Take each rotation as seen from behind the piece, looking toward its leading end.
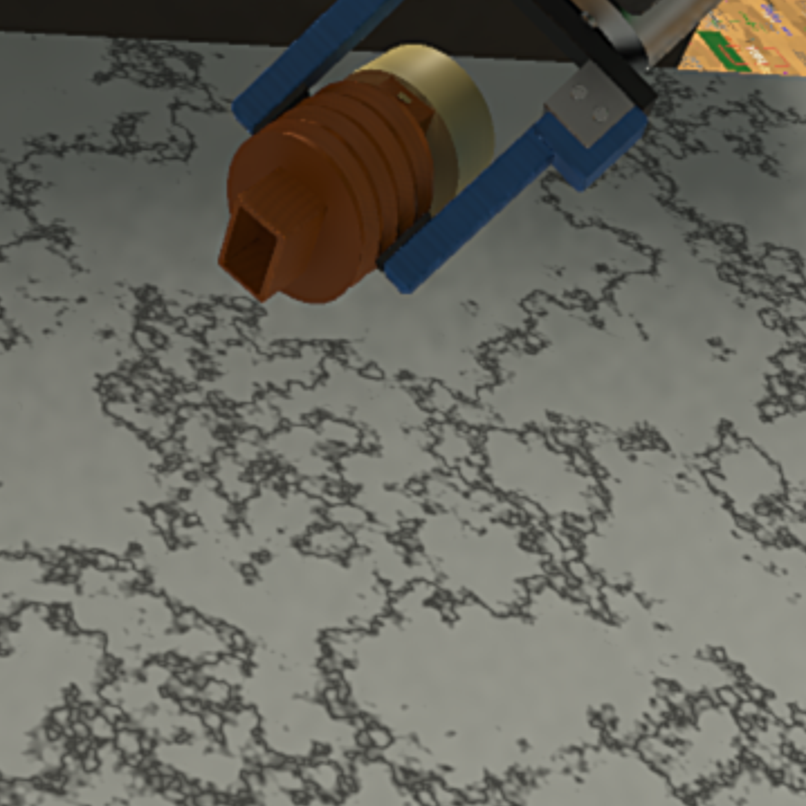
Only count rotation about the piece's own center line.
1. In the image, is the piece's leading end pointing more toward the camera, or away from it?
Toward
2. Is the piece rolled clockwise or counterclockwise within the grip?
Clockwise
